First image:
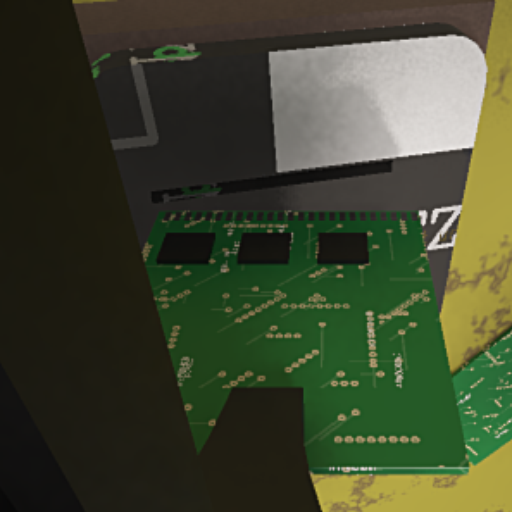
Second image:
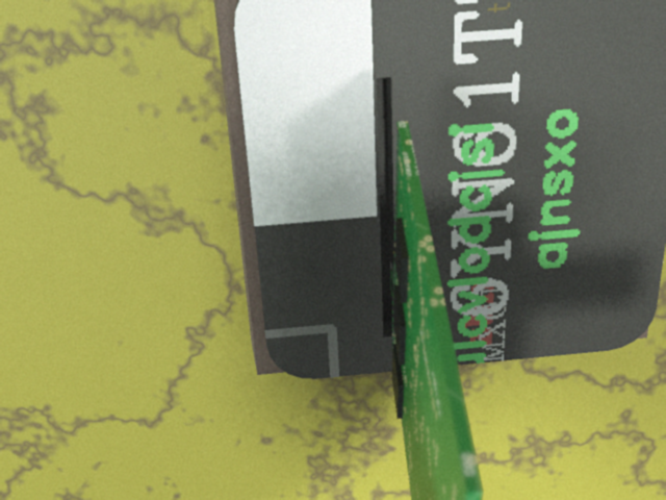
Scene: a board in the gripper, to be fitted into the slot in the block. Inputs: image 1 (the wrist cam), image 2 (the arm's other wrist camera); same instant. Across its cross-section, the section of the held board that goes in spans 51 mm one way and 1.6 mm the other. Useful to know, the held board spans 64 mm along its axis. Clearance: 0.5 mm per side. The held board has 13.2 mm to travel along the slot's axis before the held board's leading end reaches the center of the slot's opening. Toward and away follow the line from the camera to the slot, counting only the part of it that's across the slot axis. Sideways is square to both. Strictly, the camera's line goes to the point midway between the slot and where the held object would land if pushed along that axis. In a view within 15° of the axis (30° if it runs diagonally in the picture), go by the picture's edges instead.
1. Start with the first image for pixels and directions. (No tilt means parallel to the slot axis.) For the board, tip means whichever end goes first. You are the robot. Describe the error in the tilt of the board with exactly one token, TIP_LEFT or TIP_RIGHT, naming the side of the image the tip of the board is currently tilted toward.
TIP_RIGHT
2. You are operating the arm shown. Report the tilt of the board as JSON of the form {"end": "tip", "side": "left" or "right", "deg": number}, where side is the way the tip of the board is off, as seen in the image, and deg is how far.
{"end": "tip", "side": "right", "deg": 14}
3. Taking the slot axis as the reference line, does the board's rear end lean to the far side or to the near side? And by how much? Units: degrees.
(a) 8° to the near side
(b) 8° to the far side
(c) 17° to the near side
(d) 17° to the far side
a
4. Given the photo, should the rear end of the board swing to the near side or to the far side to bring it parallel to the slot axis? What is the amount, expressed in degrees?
Far side, 8°
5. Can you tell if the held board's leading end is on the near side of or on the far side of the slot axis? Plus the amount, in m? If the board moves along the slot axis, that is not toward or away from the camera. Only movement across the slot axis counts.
0.000 m
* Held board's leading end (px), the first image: (289, 214)
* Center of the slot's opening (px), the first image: (276, 181)
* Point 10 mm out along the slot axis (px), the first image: (286, 206)
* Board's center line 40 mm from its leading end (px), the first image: (275, 346)
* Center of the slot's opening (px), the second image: (386, 216)
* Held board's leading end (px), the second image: (398, 248)
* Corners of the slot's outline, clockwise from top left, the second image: (376, 78), (391, 76), (396, 336), (383, 337)
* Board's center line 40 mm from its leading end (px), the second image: (429, 444)
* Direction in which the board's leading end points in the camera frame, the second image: [-0.04, -0.66, 0.75]
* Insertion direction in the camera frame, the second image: [-0.09, -0.43, 0.90]
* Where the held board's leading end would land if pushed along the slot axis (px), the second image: (386, 217)
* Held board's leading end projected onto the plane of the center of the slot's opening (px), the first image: (275, 181)
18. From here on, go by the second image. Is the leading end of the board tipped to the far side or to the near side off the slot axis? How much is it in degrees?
Near side, 14°
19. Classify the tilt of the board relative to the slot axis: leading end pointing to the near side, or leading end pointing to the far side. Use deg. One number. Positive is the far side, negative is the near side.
-14
